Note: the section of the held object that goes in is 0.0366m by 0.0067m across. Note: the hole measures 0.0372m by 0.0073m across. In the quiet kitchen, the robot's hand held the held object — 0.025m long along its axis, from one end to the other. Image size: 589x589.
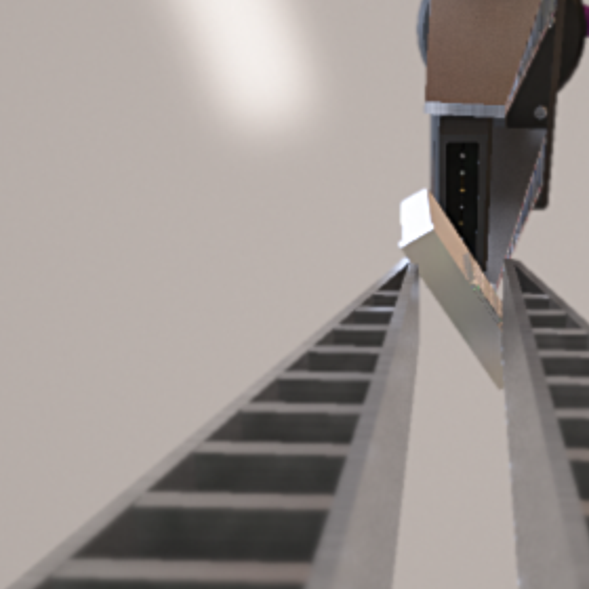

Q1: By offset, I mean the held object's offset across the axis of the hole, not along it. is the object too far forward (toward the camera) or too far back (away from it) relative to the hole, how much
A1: too far back, 7.4 mm
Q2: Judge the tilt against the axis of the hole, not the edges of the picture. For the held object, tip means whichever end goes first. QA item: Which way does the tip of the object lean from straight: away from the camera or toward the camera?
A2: The tip leans 6° away from the camera.
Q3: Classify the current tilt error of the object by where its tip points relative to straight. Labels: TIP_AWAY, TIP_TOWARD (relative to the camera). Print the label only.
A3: TIP_AWAY
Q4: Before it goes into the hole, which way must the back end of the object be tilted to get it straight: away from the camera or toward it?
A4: The back end must be tilted 6° away from the camera.
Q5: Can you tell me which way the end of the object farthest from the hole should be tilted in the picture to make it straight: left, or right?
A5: Left
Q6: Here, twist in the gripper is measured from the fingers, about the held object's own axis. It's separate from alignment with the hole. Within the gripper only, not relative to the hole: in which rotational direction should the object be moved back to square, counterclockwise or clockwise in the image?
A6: Clockwise
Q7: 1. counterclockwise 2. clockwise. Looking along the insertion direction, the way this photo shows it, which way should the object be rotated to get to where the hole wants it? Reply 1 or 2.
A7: 2
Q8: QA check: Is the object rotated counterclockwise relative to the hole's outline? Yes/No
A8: Yes
